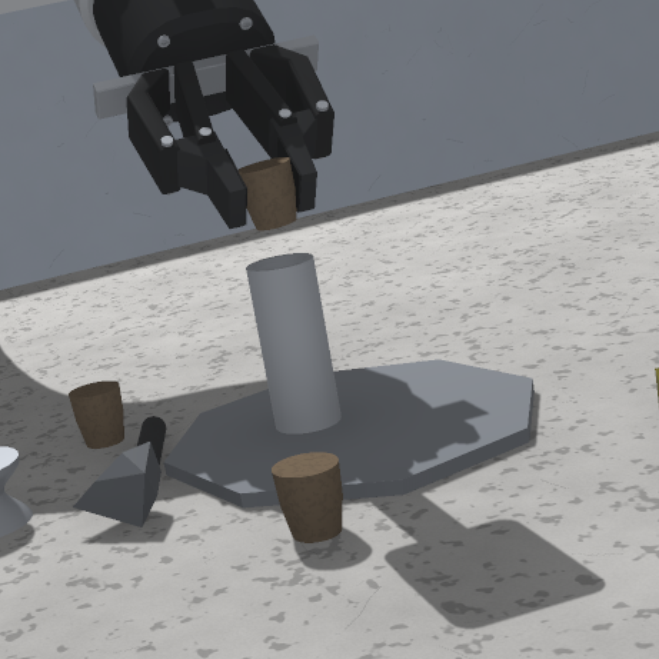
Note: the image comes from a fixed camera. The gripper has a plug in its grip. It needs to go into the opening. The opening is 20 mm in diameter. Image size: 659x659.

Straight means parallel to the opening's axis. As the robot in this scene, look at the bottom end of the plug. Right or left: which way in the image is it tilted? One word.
right

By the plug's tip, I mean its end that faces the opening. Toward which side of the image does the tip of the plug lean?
Right

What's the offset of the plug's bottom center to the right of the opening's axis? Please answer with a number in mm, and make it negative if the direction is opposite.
1.4

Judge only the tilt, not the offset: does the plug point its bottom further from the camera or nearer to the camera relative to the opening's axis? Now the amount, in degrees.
Further, 1.4°

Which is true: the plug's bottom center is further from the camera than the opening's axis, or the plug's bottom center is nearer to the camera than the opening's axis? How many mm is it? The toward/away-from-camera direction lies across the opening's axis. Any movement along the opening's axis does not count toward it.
Hard to tell from this view: somewhere between 12.0 mm further and 23.0 mm further. A closer look or another angle would help.

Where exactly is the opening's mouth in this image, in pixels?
(279, 261)

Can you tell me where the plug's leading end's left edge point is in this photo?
(256, 229)

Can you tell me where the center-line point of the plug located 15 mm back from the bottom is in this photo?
(266, 185)

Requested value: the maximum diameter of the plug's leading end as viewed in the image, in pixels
42 px

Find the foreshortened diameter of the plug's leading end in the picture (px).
8 px

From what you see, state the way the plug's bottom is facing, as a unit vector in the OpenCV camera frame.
[0.26, 0.92, 0.28]

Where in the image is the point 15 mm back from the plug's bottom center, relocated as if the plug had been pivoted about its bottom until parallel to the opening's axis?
(269, 184)
